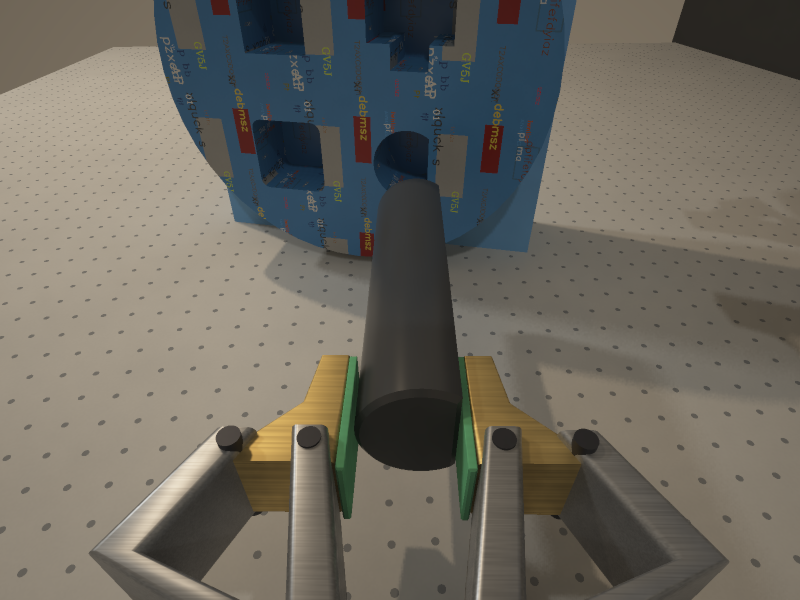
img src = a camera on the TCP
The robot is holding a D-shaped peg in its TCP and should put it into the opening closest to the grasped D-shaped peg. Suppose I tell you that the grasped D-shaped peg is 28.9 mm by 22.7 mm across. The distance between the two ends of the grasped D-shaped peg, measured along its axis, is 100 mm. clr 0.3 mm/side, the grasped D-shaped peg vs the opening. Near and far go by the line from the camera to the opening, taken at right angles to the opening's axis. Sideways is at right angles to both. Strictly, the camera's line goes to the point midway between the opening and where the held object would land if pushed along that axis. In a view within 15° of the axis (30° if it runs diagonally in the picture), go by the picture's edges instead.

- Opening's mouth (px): [407, 166]
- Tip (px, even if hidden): [415, 212]
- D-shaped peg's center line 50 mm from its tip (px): [417, 293]
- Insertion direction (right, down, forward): [0.20, -0.59, 0.78]
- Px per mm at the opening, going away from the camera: 2.3
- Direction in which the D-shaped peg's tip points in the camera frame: [0.01, -0.63, 0.78]
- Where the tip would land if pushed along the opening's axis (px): [426, 184]
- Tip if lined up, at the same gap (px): [393, 193]
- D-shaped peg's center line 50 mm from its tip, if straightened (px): [386, 287]
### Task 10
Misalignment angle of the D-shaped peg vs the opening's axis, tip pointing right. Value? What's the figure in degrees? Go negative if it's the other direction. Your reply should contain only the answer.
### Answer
-11
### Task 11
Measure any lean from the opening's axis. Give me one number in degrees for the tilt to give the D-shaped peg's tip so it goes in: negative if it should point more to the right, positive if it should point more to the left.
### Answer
-11°
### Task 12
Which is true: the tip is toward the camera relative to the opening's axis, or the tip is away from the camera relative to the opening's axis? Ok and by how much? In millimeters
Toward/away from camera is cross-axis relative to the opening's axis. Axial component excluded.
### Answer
Away, 3.5 mm
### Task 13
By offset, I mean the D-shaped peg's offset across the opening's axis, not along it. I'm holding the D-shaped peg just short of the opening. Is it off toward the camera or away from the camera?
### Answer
It's off away from the camera.
